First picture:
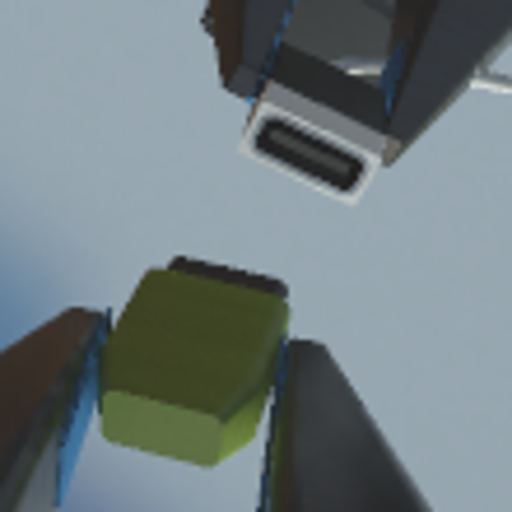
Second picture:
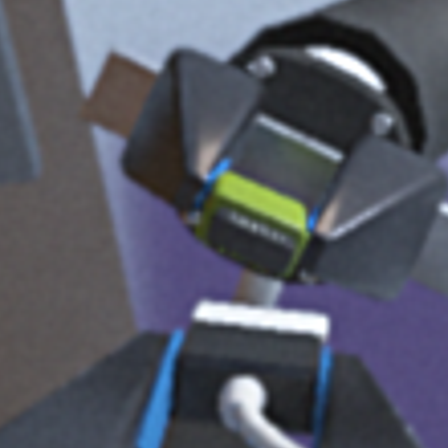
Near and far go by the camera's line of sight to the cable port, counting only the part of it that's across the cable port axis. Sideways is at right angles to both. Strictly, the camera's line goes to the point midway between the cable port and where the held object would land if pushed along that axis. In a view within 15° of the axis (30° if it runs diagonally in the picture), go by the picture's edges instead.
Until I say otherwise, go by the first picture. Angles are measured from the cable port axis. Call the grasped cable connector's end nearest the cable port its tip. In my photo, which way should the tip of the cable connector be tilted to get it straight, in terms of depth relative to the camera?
Away from the camera

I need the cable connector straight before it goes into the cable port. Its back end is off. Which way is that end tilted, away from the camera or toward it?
Away from the camera.

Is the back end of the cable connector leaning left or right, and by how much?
Left, 6.3°

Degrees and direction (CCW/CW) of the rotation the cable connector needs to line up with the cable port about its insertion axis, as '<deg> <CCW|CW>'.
19.2 CW

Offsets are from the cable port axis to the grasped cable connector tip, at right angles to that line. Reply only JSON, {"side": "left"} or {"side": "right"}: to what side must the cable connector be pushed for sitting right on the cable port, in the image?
{"side": "right"}

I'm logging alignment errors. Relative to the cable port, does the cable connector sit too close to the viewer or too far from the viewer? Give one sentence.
It sits too far from the viewer.

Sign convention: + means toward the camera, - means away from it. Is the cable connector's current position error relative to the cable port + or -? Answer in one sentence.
The error is -.
